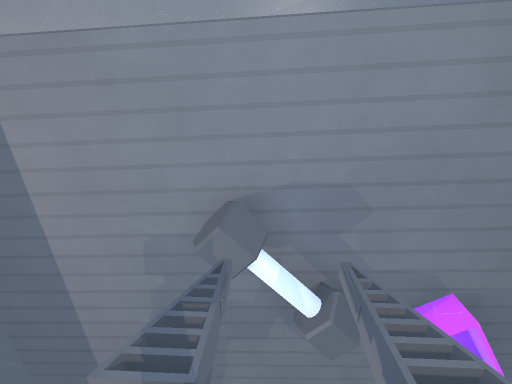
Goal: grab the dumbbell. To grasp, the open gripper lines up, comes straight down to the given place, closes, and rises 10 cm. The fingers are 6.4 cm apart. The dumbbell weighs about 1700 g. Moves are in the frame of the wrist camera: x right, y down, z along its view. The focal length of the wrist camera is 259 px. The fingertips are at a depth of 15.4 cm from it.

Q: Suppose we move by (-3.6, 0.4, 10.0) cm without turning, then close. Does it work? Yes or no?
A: No

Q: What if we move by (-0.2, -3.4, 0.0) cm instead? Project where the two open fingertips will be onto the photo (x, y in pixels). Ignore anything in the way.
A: (228, 209) and (336, 211)

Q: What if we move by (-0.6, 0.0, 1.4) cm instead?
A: (225, 260) and (323, 263)

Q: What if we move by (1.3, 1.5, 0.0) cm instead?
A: (253, 290) and (361, 294)
